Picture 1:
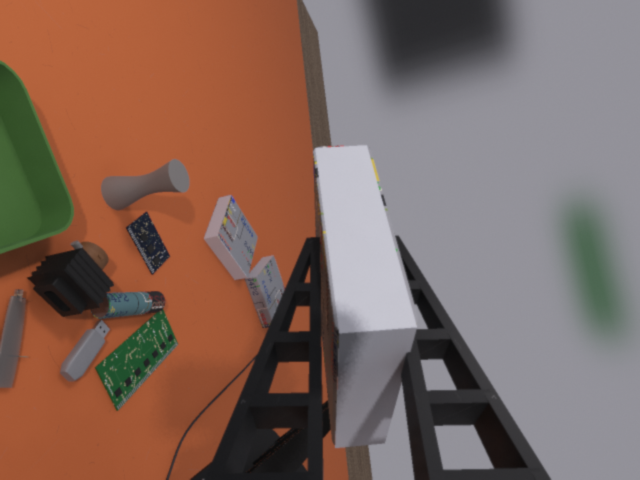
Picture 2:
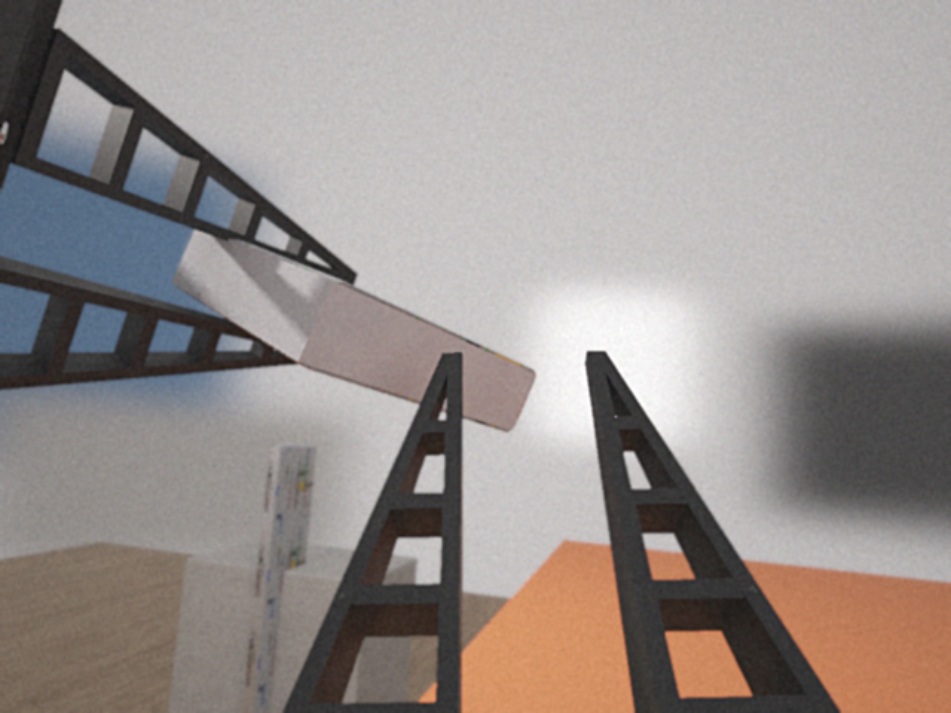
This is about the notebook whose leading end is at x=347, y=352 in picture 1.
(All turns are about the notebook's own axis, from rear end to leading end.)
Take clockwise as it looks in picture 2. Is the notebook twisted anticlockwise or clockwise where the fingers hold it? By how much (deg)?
clockwise, 4°
